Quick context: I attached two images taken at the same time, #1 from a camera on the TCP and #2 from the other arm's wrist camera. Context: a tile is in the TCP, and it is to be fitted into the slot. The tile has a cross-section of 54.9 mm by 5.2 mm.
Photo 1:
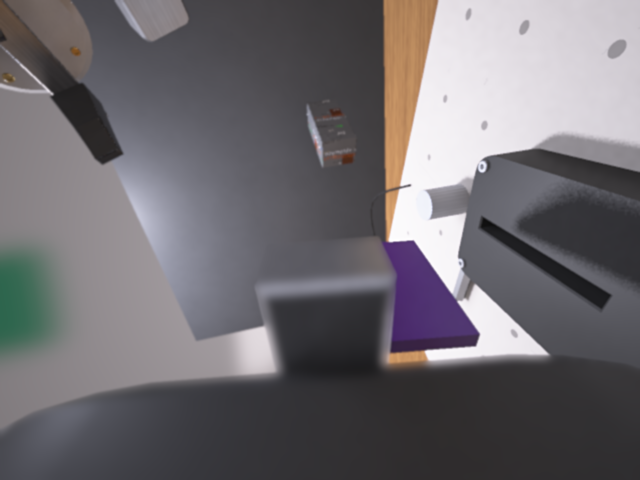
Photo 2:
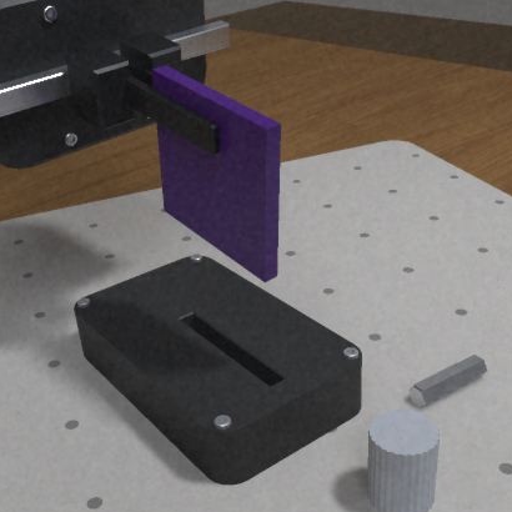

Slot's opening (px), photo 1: (528, 253)
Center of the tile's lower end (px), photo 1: (438, 280)
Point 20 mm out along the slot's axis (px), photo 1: (483, 263)
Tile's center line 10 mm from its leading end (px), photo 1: (411, 282)
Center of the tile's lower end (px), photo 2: (217, 242)
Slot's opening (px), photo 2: (228, 345)
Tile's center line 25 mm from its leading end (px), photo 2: (214, 176)
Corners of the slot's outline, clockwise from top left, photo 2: (179, 318), (193, 312), (284, 377), (270, 385)
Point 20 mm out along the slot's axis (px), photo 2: (224, 298)
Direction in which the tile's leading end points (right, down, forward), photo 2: [0.01, 0.79, 0.62]
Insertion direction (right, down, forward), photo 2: [0.07, 0.86, 0.50]
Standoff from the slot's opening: 40.4 mm
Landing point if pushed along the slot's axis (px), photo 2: (226, 341)
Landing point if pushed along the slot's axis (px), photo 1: (533, 260)
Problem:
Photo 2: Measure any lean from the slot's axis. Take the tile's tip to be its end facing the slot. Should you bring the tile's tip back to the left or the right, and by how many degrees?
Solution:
The right, 3°
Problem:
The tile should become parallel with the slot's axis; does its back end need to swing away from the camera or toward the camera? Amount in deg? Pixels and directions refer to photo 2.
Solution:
Away, 8°
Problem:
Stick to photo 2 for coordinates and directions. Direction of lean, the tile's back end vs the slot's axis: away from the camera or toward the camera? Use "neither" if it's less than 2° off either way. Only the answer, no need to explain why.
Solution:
Toward
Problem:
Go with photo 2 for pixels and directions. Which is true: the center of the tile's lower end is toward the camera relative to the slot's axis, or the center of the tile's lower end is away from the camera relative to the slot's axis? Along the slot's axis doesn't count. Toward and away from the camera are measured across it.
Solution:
Away
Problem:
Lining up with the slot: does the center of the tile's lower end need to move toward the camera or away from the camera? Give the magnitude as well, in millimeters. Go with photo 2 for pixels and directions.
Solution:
Toward, 3.1 mm
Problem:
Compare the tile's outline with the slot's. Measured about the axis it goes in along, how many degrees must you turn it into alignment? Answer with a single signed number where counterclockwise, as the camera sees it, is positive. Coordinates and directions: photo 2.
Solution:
-3 degrees
